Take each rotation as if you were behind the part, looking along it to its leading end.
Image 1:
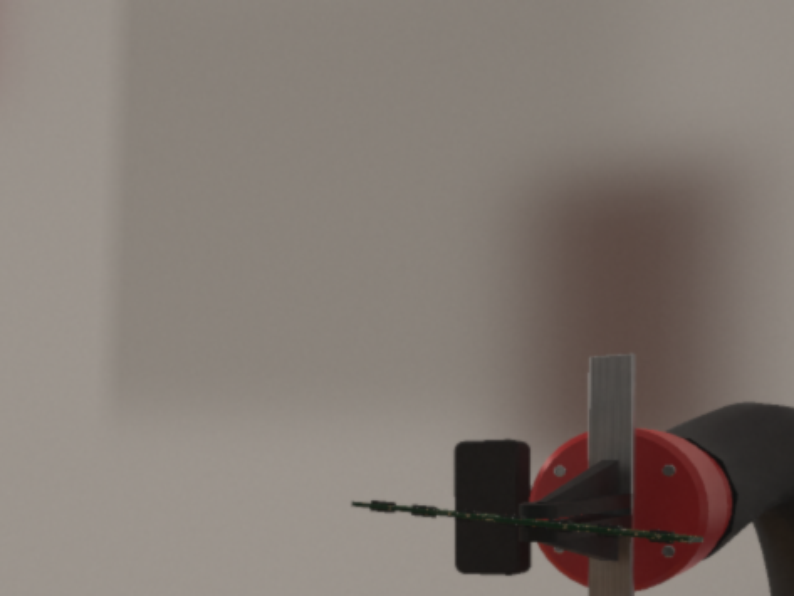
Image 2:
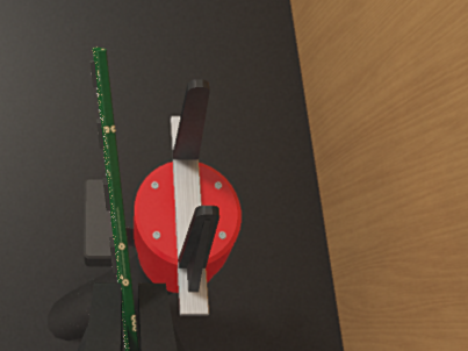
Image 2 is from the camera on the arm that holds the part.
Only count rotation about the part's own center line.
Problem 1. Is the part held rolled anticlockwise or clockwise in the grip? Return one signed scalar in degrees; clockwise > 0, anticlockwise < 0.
-5
